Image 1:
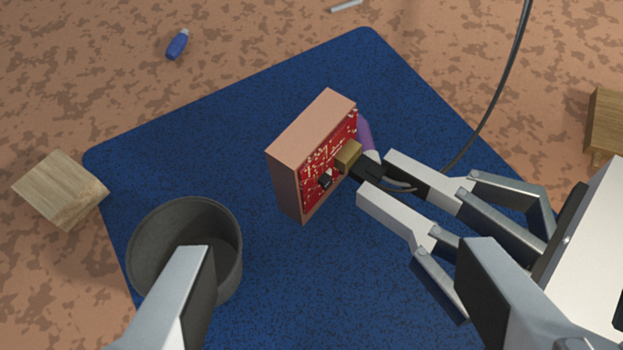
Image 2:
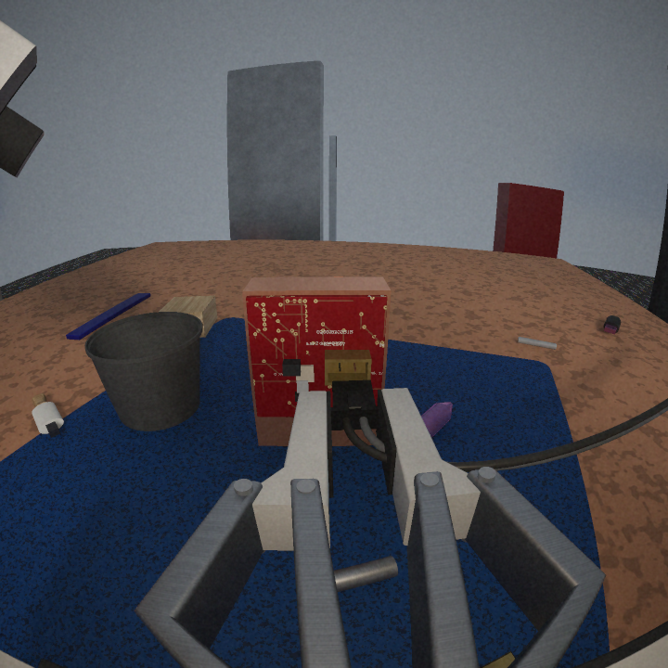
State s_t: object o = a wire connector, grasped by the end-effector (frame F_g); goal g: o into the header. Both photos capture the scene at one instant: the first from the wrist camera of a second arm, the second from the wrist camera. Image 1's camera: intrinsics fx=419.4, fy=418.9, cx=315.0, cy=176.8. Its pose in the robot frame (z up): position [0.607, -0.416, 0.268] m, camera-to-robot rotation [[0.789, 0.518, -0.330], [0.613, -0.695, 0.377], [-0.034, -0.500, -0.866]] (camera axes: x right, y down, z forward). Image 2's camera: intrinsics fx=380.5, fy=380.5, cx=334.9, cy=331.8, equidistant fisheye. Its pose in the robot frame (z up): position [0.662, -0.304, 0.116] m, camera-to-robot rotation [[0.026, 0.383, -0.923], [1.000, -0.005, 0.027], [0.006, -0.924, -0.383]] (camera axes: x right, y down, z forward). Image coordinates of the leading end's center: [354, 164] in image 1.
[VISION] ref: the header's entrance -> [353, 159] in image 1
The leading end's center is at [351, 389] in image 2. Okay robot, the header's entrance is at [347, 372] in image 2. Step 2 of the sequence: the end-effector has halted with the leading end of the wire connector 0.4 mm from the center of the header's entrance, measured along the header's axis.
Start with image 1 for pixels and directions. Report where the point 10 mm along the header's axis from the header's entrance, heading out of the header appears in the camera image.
[366, 167]
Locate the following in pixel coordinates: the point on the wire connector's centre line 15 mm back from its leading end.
[374, 177]
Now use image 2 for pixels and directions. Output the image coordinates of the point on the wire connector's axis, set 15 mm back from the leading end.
[354, 412]
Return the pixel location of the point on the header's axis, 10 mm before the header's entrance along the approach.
[349, 385]
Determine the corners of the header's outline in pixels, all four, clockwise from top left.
[328, 362], [368, 362], [367, 382], [328, 382]
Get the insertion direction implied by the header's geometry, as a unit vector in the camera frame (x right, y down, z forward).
[-0.03, -0.38, 0.92]
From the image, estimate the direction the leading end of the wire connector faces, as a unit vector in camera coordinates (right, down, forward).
[-0.03, -0.45, 0.89]
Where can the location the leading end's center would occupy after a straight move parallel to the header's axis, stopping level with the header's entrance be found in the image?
[351, 388]
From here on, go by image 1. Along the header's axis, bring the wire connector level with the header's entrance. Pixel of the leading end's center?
[354, 163]
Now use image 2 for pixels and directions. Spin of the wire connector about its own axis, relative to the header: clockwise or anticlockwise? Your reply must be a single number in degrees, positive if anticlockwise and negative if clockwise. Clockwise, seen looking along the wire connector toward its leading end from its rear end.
1
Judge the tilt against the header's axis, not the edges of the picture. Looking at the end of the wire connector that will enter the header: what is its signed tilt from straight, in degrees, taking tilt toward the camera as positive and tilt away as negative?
4°
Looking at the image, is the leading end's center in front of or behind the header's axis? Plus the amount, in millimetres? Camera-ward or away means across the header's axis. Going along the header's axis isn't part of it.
behind, 7.3 mm
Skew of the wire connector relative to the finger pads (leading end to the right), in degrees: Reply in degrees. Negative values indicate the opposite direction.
0
